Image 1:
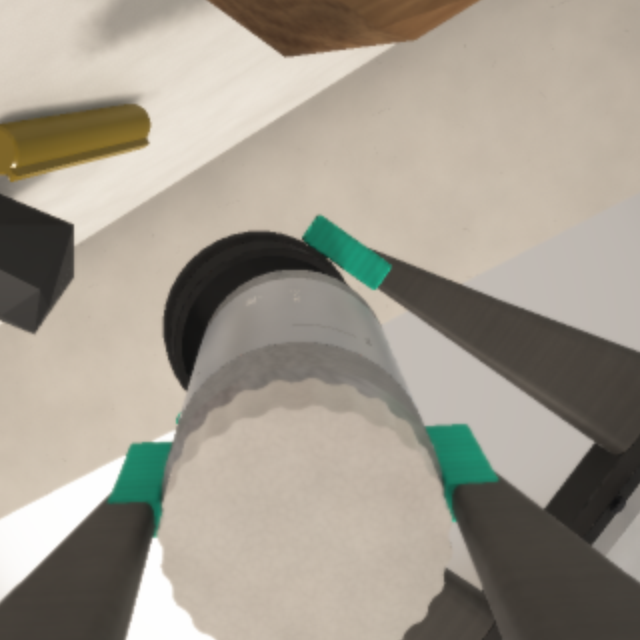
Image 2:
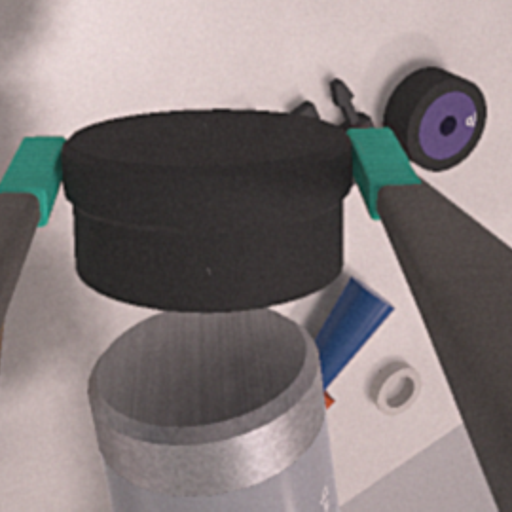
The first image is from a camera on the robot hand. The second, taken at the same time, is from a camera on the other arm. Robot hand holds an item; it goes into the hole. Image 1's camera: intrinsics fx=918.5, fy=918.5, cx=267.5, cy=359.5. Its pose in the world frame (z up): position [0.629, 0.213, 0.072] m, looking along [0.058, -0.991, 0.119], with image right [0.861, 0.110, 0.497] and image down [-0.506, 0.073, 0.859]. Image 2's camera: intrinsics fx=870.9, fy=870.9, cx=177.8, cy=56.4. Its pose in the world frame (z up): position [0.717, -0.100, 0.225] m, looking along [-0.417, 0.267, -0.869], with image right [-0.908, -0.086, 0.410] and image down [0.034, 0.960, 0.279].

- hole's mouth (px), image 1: [271, 344]
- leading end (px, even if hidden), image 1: [293, 359]
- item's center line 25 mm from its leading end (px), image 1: [295, 393]
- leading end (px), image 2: [200, 356]
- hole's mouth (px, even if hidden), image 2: [208, 259]
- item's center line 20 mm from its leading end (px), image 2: [216, 447]
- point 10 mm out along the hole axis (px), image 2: [210, 310]
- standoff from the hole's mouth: 18.5 mm
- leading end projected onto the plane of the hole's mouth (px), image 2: [198, 262]
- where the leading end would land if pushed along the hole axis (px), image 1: [279, 341]
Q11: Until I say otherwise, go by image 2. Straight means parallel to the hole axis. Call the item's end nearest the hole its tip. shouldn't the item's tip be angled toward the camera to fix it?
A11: no
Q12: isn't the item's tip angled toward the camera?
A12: yes
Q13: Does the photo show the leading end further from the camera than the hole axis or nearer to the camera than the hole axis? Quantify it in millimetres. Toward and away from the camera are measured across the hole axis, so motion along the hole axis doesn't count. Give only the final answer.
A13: 1.2 mm nearer
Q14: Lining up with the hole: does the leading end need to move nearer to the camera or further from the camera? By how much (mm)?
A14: 1.2 mm further
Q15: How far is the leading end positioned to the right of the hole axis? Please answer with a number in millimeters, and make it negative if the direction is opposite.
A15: -2.0
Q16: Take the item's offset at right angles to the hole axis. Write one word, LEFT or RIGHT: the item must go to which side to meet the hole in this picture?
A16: RIGHT
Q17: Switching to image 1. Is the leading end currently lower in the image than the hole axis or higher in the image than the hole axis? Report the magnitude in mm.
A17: 1.0 mm higher
